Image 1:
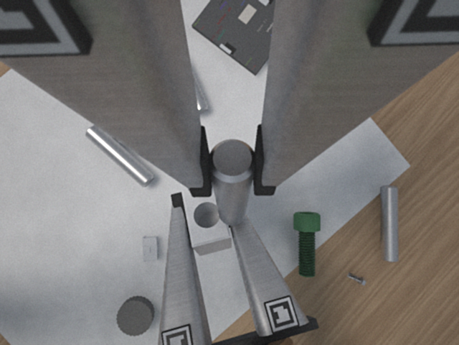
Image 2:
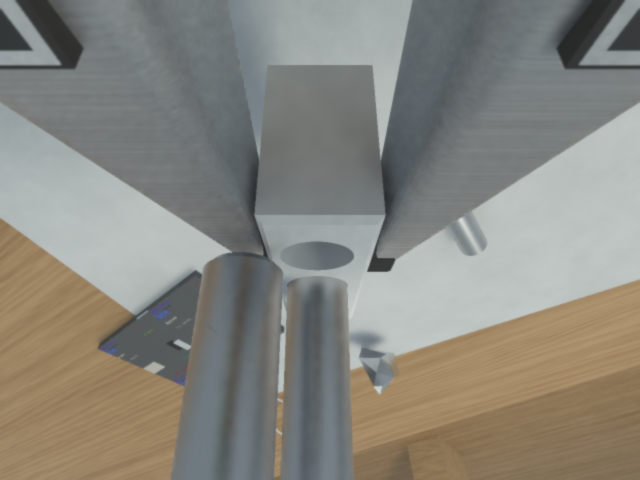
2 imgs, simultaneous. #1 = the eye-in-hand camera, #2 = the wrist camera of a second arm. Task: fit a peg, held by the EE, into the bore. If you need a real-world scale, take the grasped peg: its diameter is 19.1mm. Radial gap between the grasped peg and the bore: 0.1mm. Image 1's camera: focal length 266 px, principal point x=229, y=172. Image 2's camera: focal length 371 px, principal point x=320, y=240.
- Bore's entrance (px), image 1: x=206, y=214
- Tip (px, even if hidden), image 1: x=231, y=212
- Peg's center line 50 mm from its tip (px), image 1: x=232, y=190
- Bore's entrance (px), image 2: x=316, y=257
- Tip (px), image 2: x=244, y=265
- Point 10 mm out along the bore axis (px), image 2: x=316, y=294
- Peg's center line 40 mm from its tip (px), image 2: x=225, y=453
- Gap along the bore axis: 3.9 mm
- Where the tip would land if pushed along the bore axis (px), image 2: x=246, y=250
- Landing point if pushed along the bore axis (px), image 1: x=231, y=214
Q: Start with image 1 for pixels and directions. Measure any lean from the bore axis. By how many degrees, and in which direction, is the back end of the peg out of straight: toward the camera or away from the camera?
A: 3°, toward the camera
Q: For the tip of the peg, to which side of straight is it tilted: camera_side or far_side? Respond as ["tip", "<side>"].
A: ["tip", "far_side"]
